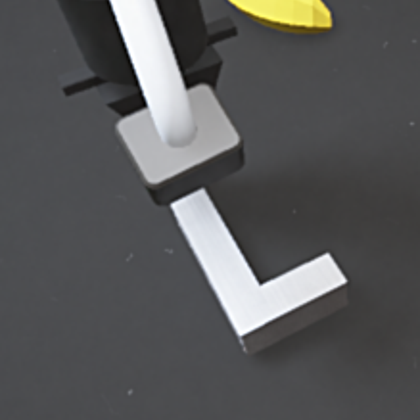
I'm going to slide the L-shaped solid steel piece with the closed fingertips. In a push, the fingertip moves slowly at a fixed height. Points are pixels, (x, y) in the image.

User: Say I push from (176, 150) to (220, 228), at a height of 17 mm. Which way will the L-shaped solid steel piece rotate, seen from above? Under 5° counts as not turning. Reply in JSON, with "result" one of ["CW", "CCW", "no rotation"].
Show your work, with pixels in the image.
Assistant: In the image, it goes mostly down.
The center of mass is at (246, 274). Projected to the push's height, it's at (245, 270).
The push's line passes through the center of mass.
Pushing down, through the center of mass, slides it with almost no turn.
Answer: {"result": "no rotation"}
